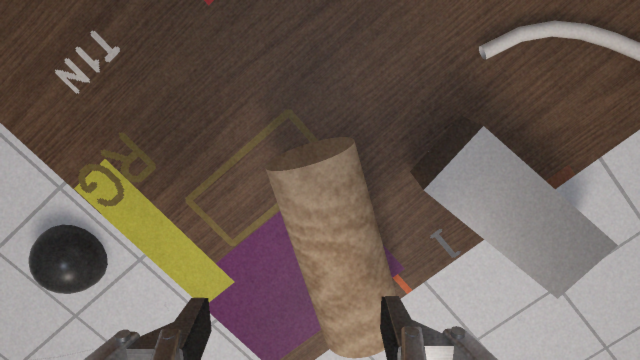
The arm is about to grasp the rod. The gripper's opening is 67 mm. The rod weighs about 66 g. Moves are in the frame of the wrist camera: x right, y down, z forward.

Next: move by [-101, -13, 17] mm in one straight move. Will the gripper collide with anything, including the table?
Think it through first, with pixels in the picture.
Path of the gripper's tip: [295, 313] to [64, 271]
Height above the table: 51 mm to 31 mm
Nothing is in the way.
Answer: No

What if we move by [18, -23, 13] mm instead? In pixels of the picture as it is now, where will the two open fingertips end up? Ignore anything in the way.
[260, 250] and [419, 249]
